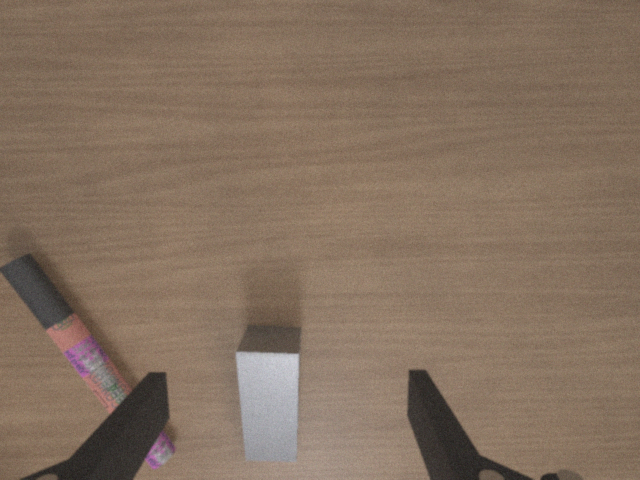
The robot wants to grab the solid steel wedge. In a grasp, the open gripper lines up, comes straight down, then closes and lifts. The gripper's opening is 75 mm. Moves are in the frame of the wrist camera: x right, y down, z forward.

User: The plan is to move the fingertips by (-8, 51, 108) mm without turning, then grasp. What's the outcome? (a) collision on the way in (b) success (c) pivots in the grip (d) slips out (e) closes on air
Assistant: b

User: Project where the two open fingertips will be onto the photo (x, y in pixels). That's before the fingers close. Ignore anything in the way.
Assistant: (224, 412) and (353, 410)

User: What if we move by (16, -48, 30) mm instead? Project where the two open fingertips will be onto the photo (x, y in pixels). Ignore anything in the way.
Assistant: (238, 241) and (431, 239)

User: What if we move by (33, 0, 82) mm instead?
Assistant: (292, 334) and (437, 332)

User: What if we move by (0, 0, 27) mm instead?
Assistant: (193, 368) and (391, 366)

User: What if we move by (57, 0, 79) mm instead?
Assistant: (338, 335) and (486, 334)
